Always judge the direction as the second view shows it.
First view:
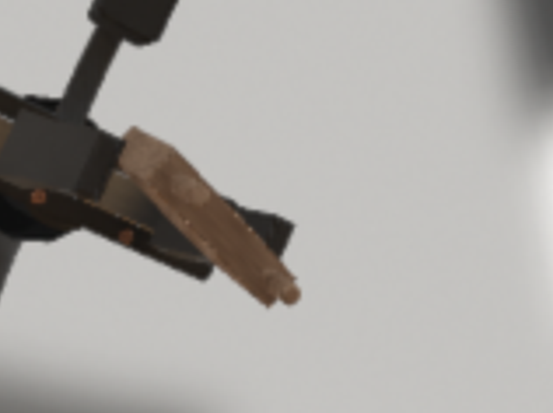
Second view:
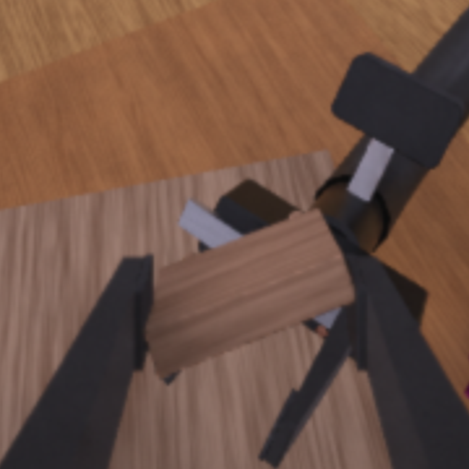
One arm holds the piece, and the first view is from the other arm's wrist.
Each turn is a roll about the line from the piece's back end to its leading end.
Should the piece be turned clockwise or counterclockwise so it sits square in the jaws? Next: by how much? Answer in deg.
Clockwise, 20 deg

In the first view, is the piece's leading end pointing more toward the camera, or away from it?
Toward

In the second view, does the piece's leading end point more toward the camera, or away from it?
Away
